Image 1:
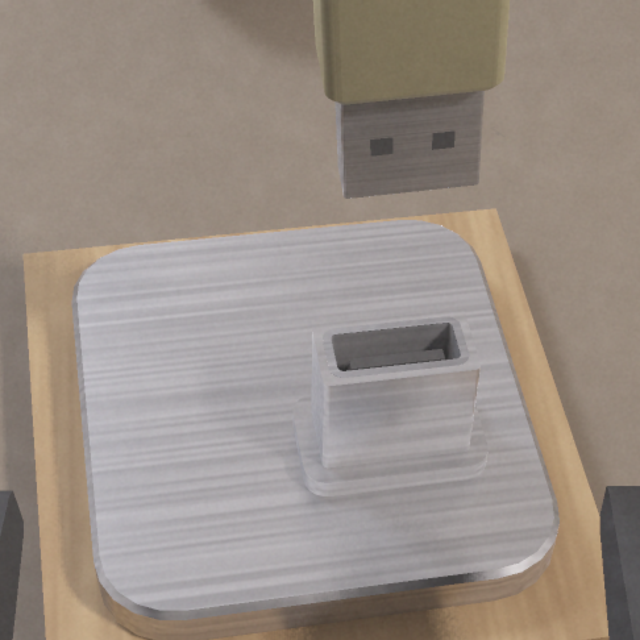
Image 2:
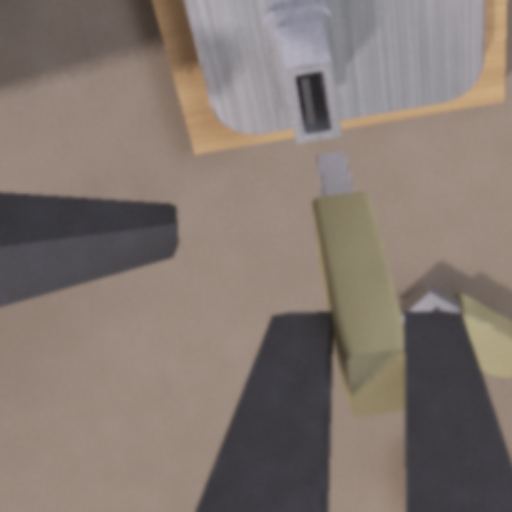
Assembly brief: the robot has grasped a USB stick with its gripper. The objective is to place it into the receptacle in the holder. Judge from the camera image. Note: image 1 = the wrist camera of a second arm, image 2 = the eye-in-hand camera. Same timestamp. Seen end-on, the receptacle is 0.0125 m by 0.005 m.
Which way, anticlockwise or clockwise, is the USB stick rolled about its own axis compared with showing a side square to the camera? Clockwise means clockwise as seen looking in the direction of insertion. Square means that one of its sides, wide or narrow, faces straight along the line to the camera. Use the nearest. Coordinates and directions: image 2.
clockwise
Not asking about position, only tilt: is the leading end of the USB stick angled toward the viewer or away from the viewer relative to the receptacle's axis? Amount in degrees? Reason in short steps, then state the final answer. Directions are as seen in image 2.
Leading end at [333, 183]
30 mm back along its center line: [361, 311]
If it were straight, that would be at [366, 318]
The difference has a component of 8.1 px toward the viewer
At about 4.81 px/mm, that's 8.1 / 4.81 = 1.7 mm
Its back end leans asin(1.7 / 30) = 3° that way, so its leading end points away from the viewer
Final answer: away, 3°
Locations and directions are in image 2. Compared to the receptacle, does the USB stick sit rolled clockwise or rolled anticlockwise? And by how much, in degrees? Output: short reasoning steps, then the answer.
Across its leading end, its midline runs from [319, 185] to [347, 181]
Matched to the receptacle, that would run from [319, 185] to [347, 180]
So it's rolled about 2° clockwise
Final answer: clockwise, 2°
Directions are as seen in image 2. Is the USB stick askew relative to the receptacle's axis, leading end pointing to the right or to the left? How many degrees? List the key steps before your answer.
Leading end at [333, 183]
30 mm back along its center line: [361, 311]
If it were straight, that would be at [366, 318]
The difference has a component of 3.4 px to the left
At about 7.2 px/mm, that's 3.4 / 7.2 = 0.5 mm
Its back end leans asin(0.5 / 30) = 1° that way, so its leading end points to the right
Final answer: right, 1°
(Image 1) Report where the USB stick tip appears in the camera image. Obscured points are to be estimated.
[408, 176]
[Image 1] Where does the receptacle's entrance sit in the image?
[395, 346]
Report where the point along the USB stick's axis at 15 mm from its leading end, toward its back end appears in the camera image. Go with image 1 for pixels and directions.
[409, 34]
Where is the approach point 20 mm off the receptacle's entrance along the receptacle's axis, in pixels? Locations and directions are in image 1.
[406, 194]
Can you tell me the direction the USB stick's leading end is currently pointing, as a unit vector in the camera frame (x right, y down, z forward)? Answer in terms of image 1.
[0.01, 0.57, 0.82]
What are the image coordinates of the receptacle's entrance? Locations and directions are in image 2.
[313, 103]
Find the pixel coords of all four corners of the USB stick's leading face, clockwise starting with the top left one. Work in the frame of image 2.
[315, 153], [344, 150], [349, 210], [322, 214]
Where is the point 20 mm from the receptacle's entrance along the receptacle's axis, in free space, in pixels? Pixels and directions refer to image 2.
[331, 174]
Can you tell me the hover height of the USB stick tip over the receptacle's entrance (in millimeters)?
22.1 mm
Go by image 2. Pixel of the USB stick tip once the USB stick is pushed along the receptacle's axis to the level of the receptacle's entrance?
[313, 103]
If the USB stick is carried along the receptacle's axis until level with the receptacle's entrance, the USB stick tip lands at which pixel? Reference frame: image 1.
[396, 347]
